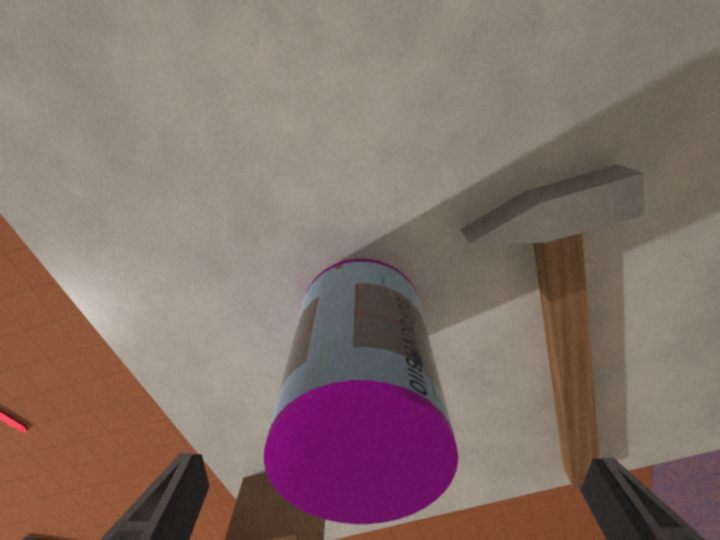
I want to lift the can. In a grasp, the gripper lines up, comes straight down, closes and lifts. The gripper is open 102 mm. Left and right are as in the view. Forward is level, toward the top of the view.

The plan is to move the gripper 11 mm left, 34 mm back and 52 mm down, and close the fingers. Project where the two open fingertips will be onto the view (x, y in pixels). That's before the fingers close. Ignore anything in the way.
[237, 415] and [476, 417]

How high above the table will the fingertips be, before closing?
89 mm

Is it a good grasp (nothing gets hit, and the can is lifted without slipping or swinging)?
Yes.
